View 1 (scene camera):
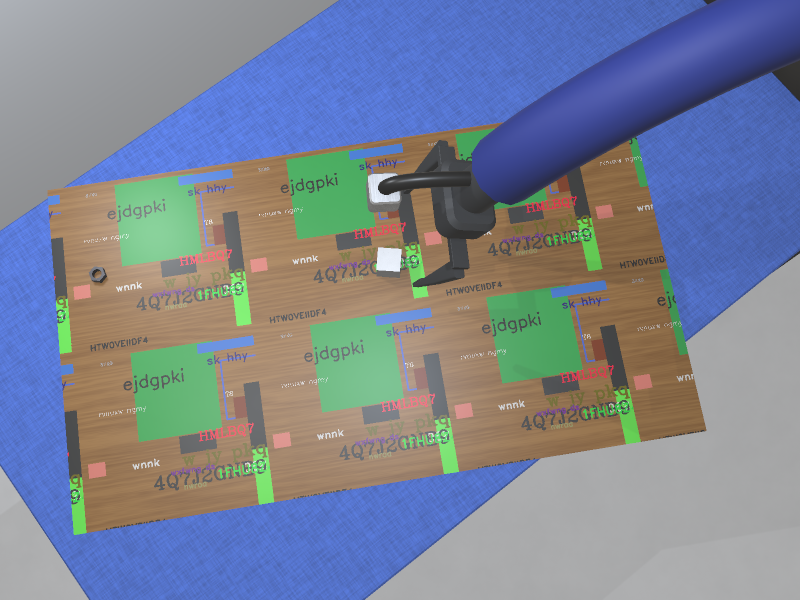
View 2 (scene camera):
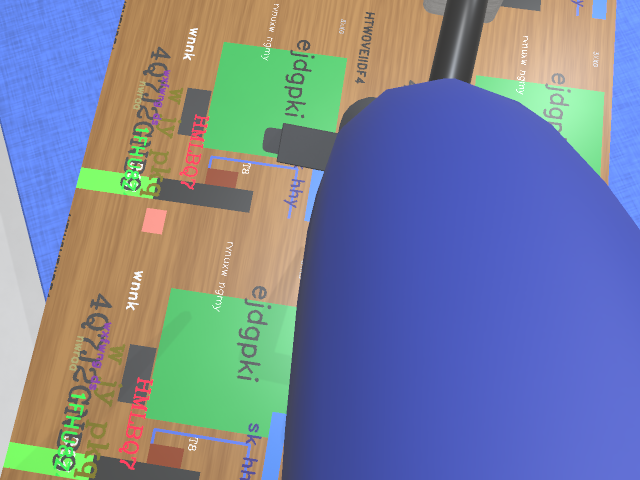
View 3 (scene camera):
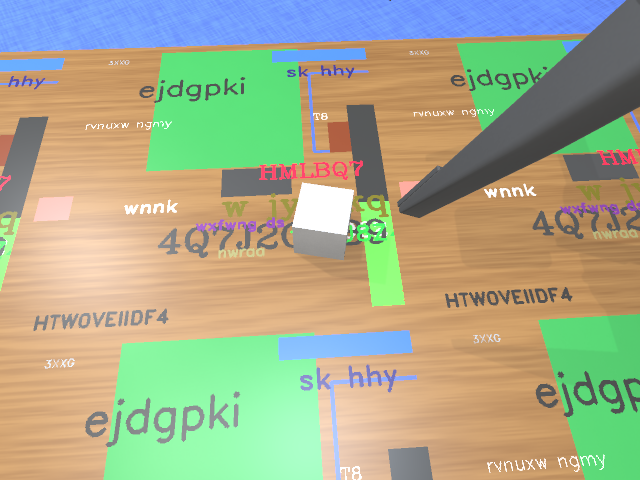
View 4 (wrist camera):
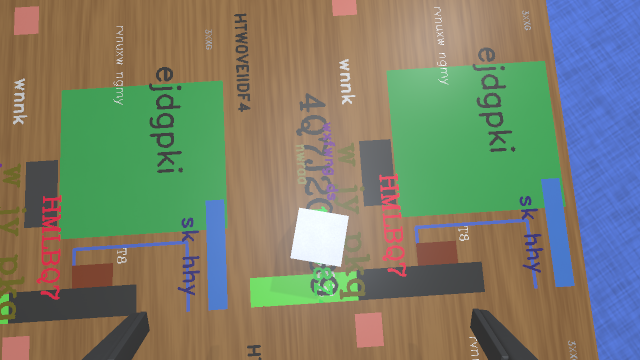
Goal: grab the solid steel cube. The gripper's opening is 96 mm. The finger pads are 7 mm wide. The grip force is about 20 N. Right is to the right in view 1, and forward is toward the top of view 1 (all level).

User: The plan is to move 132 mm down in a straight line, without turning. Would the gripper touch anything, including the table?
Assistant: Yes.
